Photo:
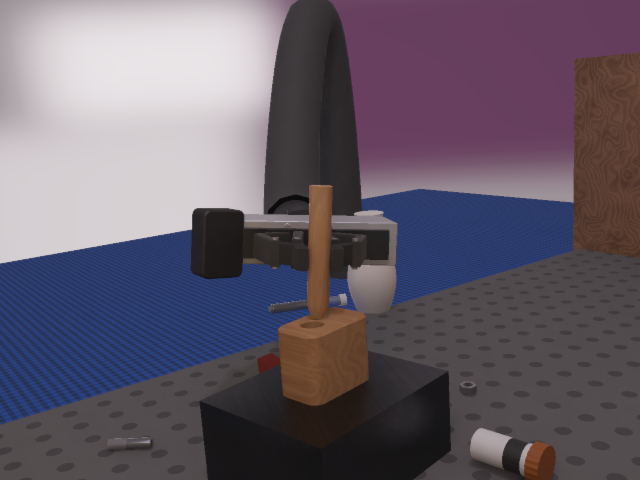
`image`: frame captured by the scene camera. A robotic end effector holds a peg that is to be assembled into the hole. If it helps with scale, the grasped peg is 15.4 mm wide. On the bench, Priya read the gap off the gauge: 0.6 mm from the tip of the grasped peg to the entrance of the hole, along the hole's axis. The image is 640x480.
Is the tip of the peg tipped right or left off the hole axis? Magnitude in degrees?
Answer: 5° left
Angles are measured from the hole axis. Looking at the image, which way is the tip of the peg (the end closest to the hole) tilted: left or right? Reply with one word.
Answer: left
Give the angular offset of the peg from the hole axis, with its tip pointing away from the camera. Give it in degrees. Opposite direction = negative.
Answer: -4
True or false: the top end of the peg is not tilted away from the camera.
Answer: False
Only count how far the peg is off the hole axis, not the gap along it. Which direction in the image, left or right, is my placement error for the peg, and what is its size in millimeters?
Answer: Right, 4 mm
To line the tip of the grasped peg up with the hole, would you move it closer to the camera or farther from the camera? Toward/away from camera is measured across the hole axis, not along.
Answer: closer
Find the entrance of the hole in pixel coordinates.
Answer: [312, 324]
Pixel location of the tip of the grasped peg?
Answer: [317, 317]
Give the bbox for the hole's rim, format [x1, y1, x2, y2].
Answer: [300, 320, 323, 327]
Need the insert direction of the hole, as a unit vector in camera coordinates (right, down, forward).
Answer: [0.07, 0.98, 0.20]
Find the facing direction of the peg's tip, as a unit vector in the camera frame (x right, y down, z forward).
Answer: [-0.03, 0.99, 0.13]
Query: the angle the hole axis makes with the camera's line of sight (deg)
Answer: 72
